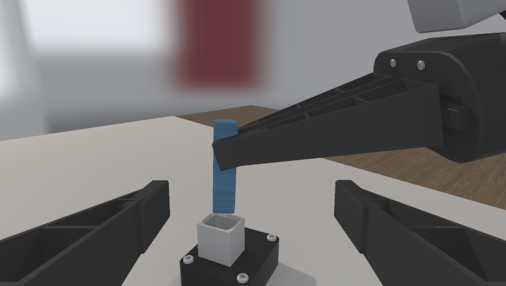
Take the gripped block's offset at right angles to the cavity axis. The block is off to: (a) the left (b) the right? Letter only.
b
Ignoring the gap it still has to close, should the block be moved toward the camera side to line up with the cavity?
Yes
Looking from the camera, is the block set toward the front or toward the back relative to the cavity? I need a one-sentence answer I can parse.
It is set toward the back.
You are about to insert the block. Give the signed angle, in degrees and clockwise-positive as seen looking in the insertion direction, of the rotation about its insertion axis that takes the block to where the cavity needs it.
+25°
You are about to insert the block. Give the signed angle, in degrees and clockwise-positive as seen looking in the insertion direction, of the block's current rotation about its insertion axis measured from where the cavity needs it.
-25°
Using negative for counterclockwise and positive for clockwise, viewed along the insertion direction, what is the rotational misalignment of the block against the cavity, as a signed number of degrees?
-25°
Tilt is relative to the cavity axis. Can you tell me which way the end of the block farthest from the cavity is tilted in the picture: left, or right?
Right
